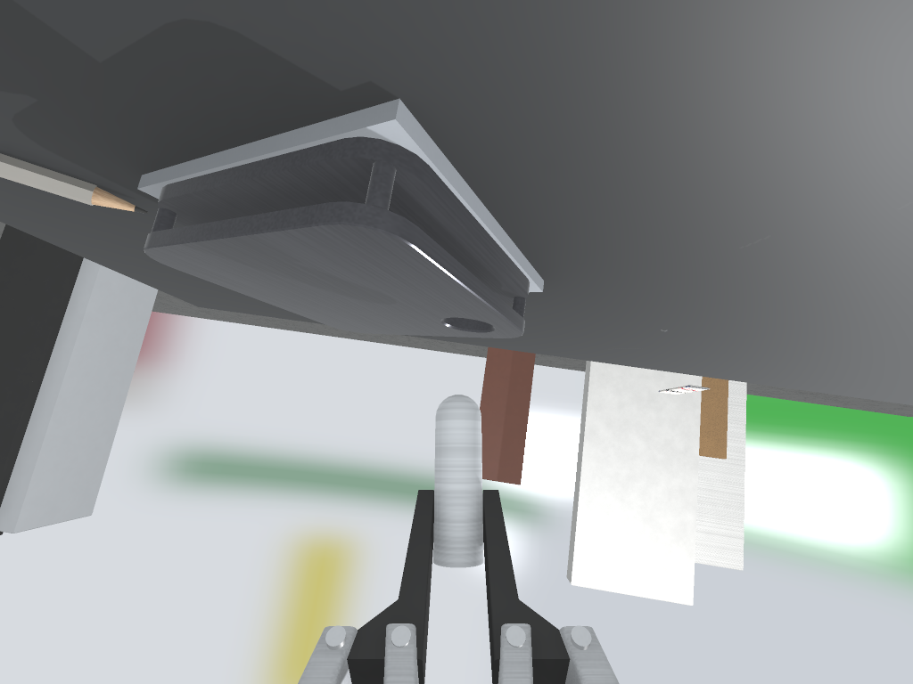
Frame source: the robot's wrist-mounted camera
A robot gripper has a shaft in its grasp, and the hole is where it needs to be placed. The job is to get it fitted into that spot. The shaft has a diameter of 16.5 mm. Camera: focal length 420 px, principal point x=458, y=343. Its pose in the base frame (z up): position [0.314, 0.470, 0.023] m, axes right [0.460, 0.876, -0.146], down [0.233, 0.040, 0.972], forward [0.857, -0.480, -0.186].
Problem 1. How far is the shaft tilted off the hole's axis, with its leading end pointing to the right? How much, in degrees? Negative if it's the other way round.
-8
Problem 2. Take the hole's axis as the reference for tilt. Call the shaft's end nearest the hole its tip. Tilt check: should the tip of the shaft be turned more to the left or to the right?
right
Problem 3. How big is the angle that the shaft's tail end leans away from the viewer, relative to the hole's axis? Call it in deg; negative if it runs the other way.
-5
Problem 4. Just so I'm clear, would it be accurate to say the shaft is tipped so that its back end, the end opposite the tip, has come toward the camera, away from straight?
Yes
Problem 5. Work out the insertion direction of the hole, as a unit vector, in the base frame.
[0.00, 0.00, -1.00]
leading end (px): x=458, y=395
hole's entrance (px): x=467, y=325
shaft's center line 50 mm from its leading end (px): x=458, y=545
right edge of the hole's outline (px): x=493, y=329
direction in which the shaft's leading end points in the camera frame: [0.00, -0.96, 0.27]
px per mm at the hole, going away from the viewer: 0.6
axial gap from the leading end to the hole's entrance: 26.1 mm
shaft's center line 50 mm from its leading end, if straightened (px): x=437, y=540
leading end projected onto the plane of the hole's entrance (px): x=468, y=325
